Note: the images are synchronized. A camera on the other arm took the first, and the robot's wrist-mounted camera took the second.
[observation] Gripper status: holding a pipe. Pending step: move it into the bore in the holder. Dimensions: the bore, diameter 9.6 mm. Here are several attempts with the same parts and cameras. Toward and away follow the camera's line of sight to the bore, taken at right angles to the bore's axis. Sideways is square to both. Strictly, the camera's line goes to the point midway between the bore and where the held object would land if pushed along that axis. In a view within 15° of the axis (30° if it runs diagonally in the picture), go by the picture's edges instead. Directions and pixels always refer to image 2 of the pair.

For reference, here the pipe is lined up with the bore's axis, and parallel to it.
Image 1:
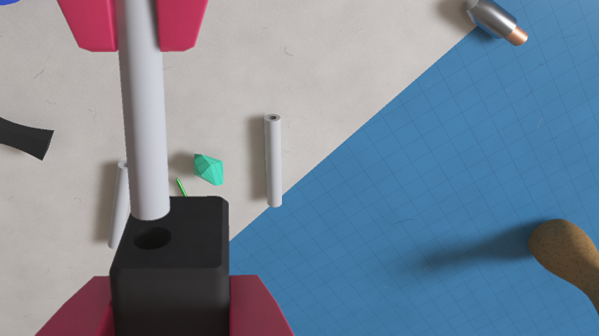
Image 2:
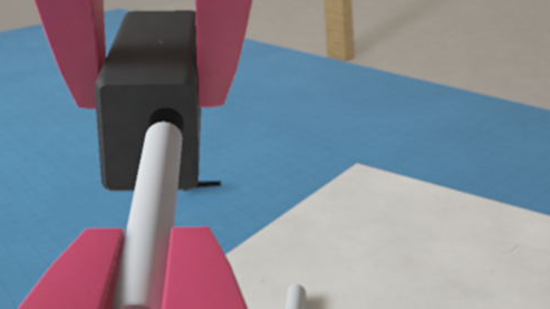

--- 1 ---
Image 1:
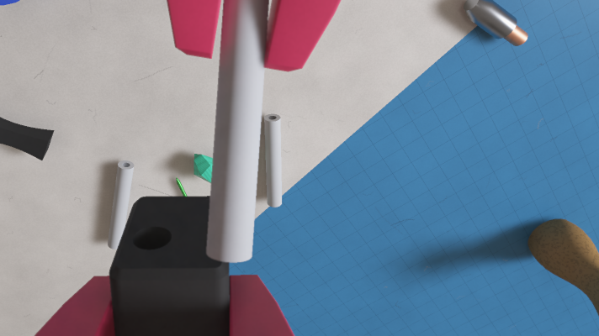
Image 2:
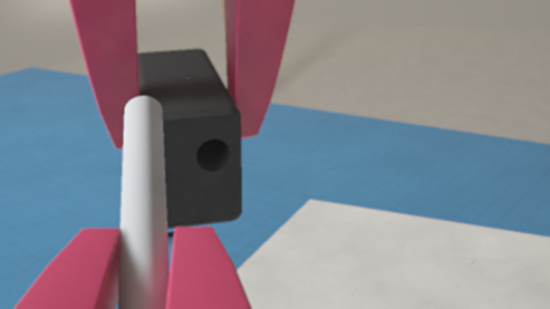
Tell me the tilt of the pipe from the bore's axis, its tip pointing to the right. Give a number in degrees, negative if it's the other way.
+8

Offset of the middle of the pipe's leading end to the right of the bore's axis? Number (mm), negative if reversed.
-14

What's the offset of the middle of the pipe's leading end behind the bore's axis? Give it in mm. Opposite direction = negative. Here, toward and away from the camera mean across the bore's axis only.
-22

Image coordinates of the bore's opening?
[213, 155]

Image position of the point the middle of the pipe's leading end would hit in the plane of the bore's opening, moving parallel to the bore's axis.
[141, 98]

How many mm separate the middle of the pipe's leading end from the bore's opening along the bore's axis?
9 mm

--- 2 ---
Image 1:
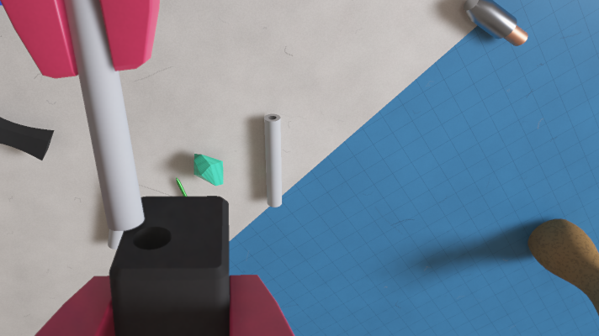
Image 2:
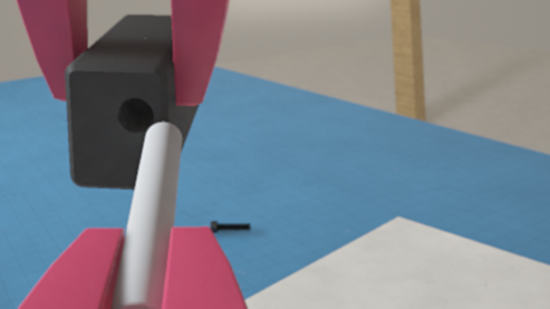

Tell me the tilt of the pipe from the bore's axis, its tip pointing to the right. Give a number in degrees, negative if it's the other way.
-8

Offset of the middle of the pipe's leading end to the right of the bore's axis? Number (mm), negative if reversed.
+9

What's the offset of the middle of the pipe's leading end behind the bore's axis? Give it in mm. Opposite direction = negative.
+1

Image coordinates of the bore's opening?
[135, 115]

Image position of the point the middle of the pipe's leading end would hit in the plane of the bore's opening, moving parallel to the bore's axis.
[164, 137]

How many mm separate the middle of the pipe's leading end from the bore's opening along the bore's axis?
1 mm

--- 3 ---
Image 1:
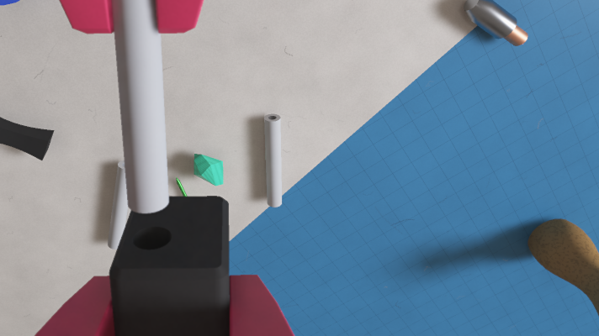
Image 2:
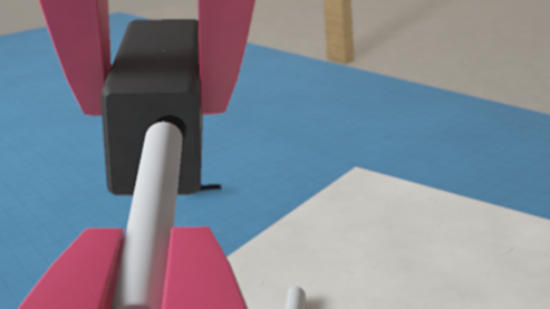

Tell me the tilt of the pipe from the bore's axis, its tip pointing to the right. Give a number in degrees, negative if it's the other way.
0

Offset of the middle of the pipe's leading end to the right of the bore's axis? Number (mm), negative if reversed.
-1

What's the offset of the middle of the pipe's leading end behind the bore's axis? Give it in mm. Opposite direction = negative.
-4

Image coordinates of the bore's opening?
[169, 130]

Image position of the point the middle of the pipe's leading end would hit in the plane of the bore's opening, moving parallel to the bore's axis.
[167, 115]

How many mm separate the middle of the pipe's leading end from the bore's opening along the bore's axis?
13 mm

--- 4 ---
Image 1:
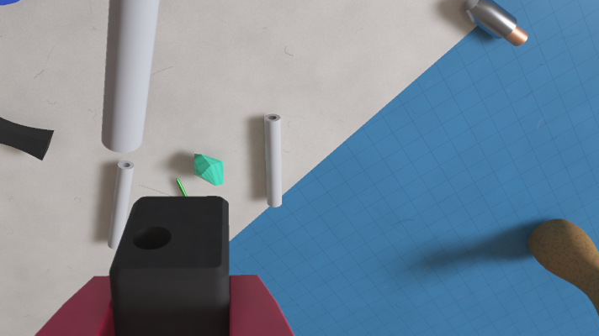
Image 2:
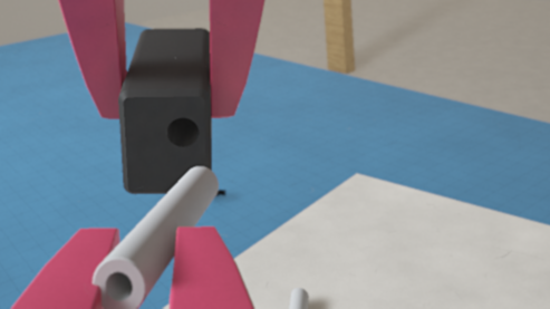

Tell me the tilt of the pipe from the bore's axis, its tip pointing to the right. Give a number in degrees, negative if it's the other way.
+13

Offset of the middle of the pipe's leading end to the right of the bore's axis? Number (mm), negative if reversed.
+6

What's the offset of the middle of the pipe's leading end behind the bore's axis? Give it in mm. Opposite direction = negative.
+1

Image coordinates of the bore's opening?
[182, 132]

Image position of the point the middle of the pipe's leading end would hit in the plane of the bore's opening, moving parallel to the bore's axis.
[202, 136]

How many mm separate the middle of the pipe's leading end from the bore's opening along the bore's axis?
26 mm
